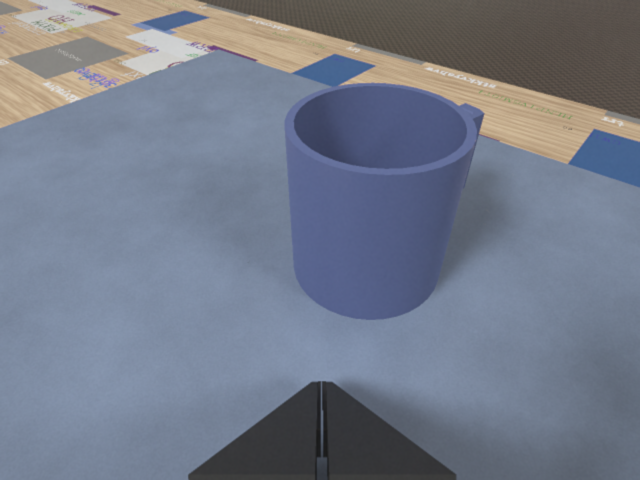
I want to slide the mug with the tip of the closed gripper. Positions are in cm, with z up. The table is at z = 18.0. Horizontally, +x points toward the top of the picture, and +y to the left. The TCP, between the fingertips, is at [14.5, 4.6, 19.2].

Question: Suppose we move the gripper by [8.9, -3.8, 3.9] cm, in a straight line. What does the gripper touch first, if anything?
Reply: The mug

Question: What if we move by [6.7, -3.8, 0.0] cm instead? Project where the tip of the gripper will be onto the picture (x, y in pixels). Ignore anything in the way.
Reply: [402, 256]
